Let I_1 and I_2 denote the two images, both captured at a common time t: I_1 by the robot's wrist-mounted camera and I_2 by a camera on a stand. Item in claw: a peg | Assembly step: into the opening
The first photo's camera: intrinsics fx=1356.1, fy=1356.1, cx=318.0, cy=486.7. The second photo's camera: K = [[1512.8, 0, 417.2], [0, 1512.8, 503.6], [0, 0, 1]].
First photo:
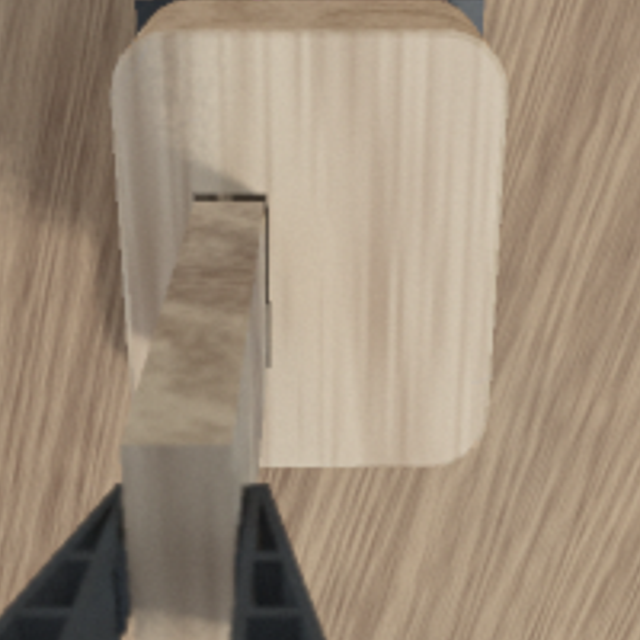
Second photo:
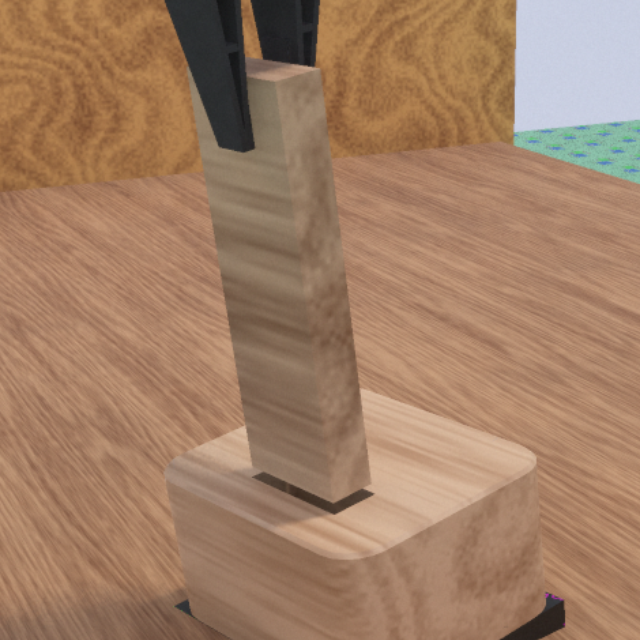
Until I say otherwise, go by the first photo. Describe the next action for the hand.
It's lined up and straight, so slide it straight in.

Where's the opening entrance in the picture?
[232, 283]

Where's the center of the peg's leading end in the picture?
[232, 288]

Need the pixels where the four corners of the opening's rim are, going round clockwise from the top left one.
[192, 194], [267, 194], [270, 367], [200, 367]

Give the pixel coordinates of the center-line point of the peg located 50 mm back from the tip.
[214, 387]

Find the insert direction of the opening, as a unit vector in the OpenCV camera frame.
[0.00, -0.45, 0.89]

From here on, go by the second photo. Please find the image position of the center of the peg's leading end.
[310, 474]

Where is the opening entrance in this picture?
[312, 485]

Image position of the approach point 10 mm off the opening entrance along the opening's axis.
[307, 452]

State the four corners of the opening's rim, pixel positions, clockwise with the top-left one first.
[251, 477], [291, 458], [375, 493], [334, 514]

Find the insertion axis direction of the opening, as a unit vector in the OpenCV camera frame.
[0.10, 0.88, 0.47]

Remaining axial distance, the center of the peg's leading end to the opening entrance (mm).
3.2 mm

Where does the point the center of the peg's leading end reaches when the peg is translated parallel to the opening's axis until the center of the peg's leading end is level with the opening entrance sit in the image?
[312, 485]

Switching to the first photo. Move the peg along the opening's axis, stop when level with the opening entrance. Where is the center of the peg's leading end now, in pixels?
[232, 283]

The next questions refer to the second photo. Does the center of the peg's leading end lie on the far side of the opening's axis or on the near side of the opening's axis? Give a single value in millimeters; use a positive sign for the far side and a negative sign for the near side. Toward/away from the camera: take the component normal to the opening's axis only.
0.0

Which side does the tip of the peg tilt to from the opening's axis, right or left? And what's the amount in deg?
0°
